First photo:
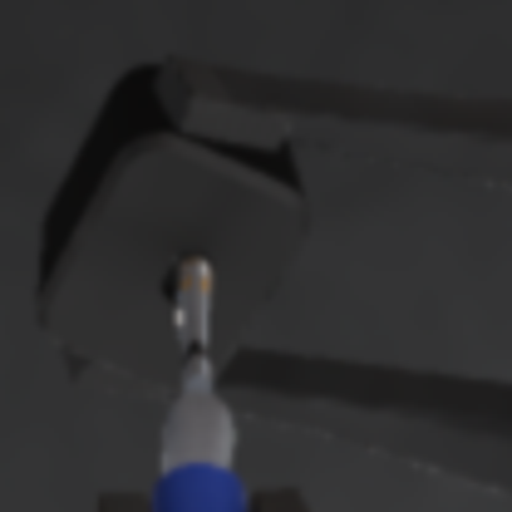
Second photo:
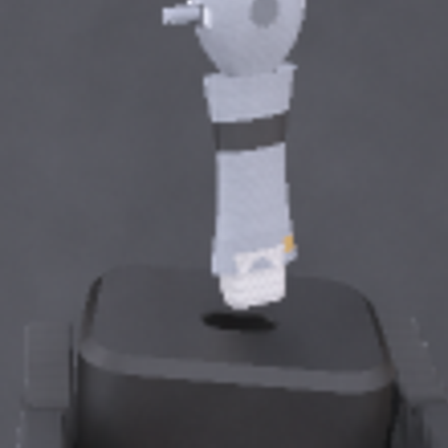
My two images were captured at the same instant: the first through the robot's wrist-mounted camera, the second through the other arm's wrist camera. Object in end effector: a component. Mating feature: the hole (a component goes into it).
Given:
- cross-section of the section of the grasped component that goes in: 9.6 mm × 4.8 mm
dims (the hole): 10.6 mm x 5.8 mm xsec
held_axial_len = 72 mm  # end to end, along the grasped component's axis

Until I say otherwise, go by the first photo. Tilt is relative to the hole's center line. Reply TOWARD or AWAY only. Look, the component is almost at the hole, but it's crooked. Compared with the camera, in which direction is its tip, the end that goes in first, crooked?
TOWARD

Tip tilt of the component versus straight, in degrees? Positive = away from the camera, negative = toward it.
-5°

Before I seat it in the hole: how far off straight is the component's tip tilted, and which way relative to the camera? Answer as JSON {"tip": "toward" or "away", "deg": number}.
{"tip": "toward", "deg": 5}

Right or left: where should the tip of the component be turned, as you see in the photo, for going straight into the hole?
left

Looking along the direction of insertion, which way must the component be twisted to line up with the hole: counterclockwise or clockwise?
clockwise

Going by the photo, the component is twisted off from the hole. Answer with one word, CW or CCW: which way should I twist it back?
CW

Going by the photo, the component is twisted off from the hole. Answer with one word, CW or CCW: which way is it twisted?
CCW

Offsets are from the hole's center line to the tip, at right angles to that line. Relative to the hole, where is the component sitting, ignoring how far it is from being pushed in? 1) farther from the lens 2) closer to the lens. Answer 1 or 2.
2

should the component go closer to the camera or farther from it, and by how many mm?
farther from the camera, 1.6 mm
